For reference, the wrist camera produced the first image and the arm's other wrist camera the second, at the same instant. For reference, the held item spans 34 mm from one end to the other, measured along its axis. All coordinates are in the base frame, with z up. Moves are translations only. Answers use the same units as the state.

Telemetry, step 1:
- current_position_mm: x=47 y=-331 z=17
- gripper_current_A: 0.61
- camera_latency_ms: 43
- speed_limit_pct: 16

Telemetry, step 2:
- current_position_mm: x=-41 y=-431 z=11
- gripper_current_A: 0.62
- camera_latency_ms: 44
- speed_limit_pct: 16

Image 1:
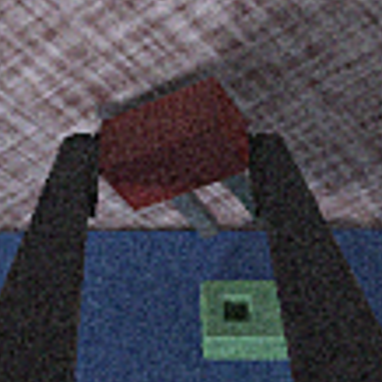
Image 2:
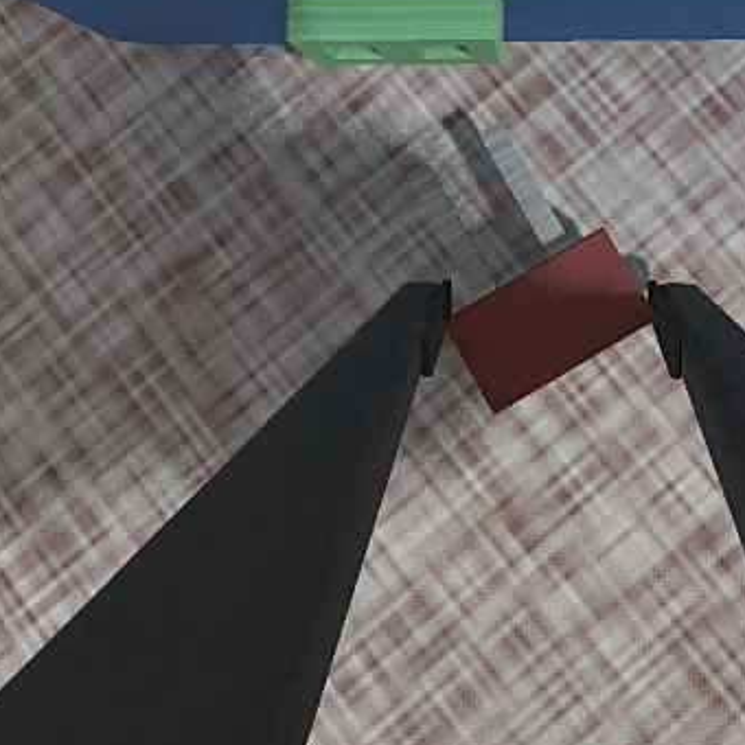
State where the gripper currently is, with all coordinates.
x=-41 y=-431 z=11
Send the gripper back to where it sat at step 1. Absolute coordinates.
x=47 y=-331 z=17
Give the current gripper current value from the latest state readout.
0.62 A
